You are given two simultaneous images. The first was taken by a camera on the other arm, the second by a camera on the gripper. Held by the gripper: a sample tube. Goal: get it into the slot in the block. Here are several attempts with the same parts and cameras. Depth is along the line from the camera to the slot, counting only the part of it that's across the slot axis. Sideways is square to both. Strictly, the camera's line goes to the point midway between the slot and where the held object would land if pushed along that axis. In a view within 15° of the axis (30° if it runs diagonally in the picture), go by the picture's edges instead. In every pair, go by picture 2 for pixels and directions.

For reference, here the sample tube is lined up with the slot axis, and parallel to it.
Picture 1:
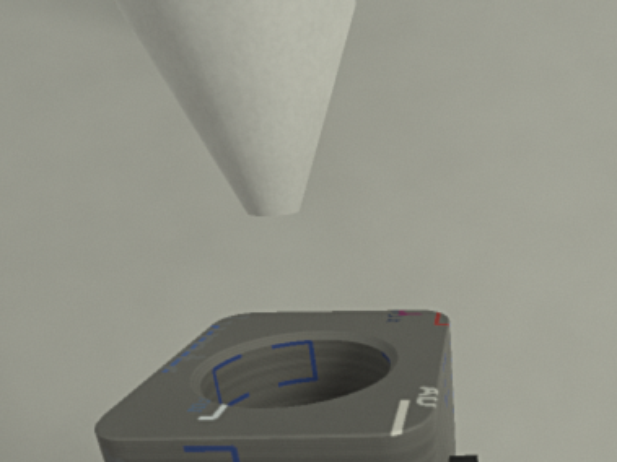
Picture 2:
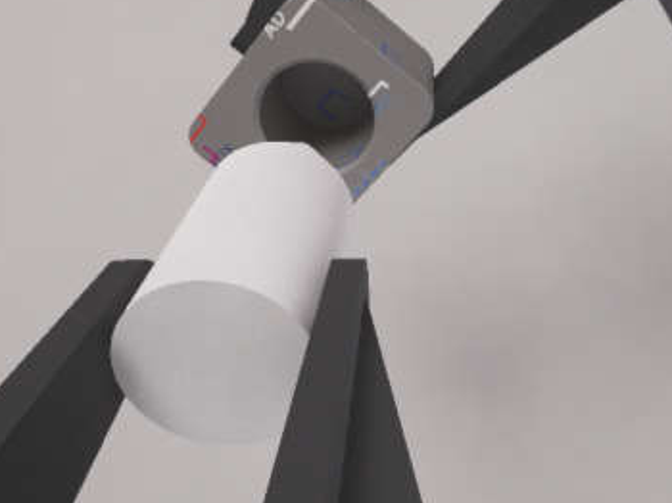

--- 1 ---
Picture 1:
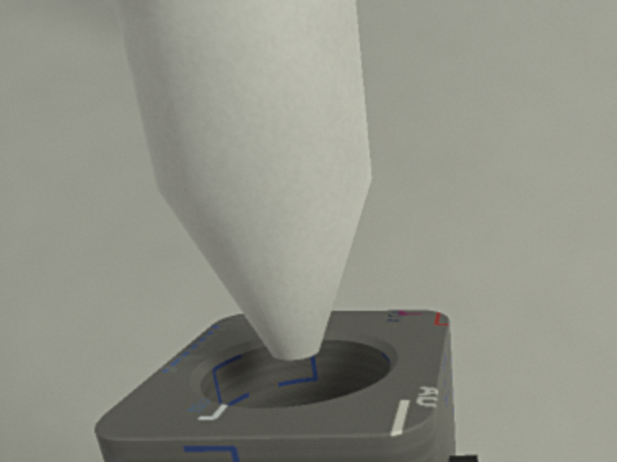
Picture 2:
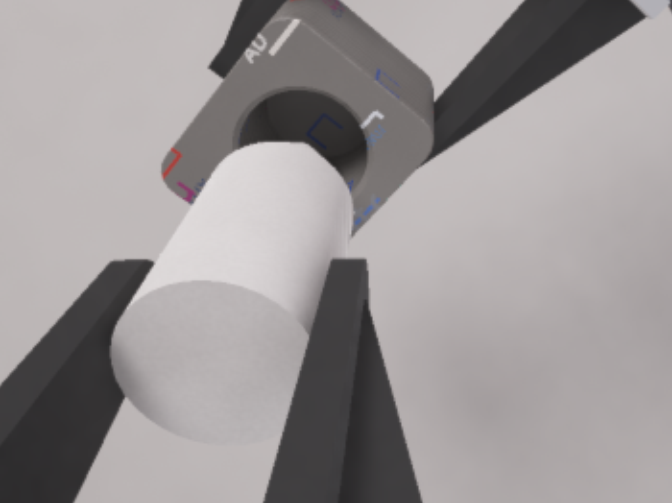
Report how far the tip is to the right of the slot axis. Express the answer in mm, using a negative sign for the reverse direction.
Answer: 0.0
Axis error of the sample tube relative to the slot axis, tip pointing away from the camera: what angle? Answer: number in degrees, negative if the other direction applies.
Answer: 0
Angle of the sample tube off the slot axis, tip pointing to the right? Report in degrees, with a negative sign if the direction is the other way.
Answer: 0
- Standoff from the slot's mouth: 2.1 mm

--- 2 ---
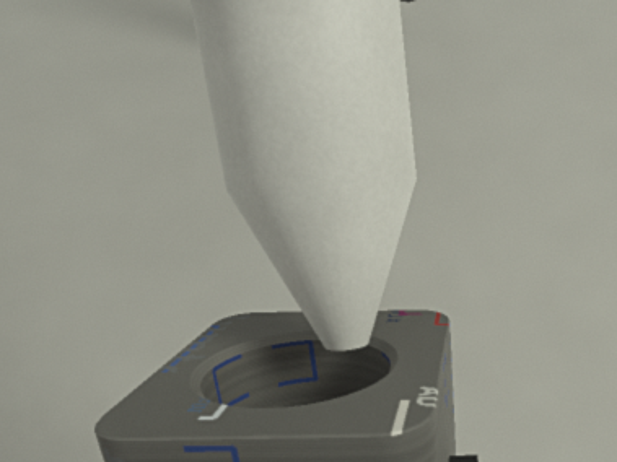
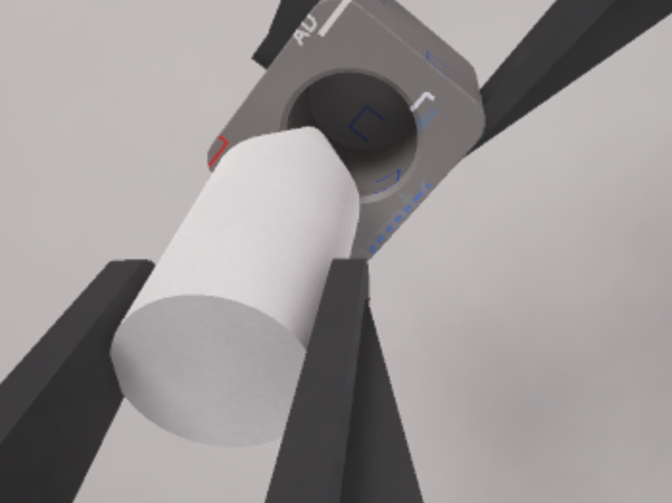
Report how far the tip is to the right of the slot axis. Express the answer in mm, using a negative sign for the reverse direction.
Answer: -8.1
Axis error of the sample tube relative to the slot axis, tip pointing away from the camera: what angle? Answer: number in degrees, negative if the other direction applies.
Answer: -7
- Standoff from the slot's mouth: 0.8 mm

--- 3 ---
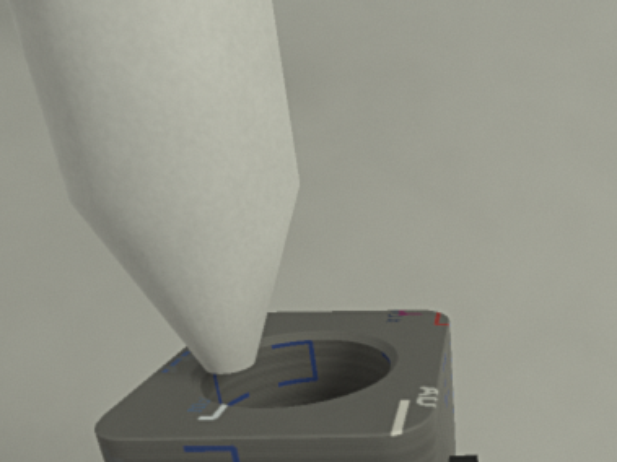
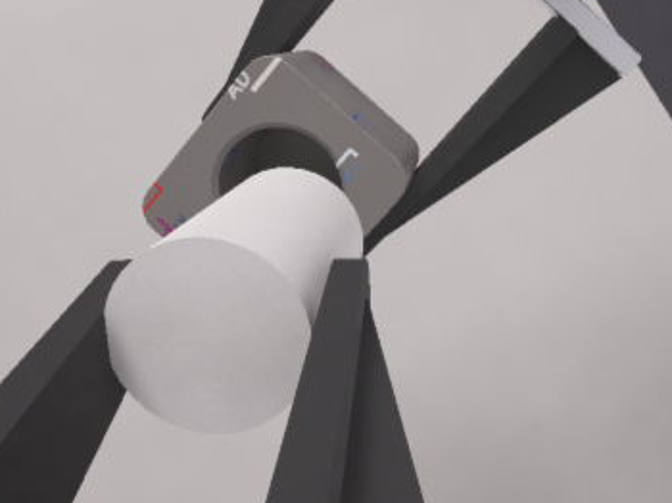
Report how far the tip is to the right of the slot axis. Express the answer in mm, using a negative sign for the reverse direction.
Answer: 9.2
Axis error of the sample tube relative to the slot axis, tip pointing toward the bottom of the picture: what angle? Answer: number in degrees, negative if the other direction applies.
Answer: 0
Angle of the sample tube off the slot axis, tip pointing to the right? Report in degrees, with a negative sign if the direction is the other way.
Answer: -1
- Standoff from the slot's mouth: 1.5 mm

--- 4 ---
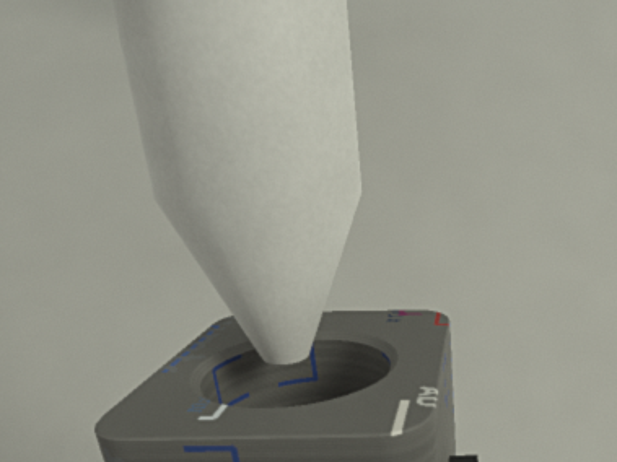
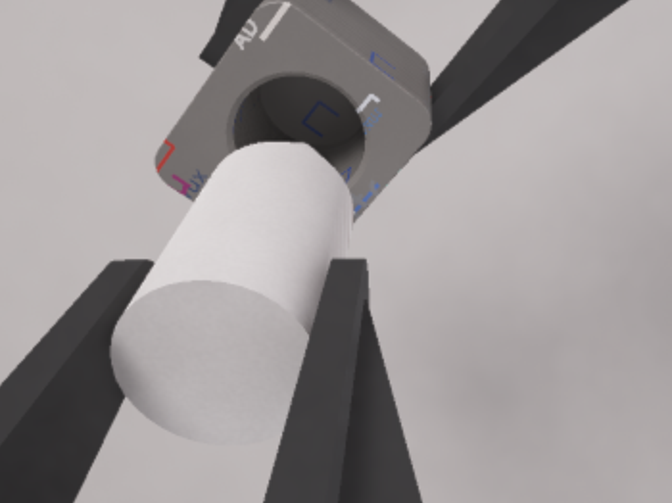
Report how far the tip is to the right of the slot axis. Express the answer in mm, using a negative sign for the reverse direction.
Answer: 1.7
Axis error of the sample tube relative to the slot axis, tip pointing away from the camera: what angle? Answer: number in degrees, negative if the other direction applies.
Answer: 0
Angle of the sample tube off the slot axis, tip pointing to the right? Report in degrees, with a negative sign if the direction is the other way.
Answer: 1
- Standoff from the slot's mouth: 0.2 mm
